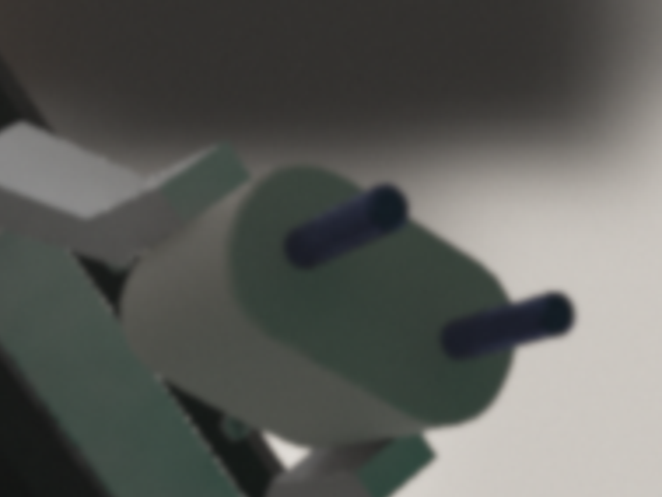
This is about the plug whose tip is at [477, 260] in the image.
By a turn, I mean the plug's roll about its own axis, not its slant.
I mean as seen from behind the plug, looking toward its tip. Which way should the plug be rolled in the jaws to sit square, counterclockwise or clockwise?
Counterclockwise

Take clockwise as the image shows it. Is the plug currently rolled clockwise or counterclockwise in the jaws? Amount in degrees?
28° counterclockwise
